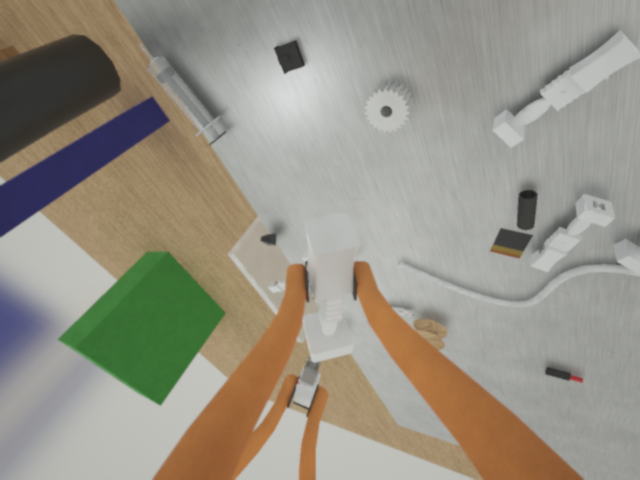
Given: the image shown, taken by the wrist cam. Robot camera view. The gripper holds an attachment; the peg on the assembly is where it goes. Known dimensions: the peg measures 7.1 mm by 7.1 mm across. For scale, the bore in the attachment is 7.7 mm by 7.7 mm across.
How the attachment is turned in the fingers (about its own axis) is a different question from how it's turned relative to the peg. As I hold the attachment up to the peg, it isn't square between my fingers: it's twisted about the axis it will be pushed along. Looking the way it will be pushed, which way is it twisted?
Counterclockwise

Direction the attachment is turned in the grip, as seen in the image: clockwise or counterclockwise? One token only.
counterclockwise

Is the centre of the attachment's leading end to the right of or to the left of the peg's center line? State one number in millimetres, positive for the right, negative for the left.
3.6

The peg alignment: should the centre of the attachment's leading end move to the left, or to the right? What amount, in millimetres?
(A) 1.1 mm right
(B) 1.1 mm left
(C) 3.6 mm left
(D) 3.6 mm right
C

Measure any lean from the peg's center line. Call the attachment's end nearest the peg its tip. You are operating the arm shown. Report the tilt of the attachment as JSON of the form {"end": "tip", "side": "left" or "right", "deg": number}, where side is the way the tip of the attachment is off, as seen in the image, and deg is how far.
{"end": "tip", "side": "right", "deg": 6.1}

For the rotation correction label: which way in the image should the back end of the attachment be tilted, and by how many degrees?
Right, 6.1°

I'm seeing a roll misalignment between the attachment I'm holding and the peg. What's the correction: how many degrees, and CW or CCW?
34.5° CW

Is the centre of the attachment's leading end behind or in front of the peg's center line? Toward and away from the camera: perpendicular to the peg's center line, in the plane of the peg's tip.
Behind

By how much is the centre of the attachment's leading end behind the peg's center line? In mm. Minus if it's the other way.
1.9

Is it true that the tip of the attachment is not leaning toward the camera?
Yes

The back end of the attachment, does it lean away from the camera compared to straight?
No
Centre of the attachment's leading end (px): (327, 338)
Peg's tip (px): (312, 364)
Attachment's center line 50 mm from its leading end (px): (329, 273)
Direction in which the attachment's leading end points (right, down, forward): [0.02, 0.69, 0.73]
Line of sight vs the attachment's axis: 25.2 degrees
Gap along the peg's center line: 27.9 mm
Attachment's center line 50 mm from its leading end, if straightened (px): (345, 273)
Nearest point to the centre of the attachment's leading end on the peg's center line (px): (318, 340)
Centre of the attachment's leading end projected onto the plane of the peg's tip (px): (320, 362)
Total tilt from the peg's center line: 6.4 degrees
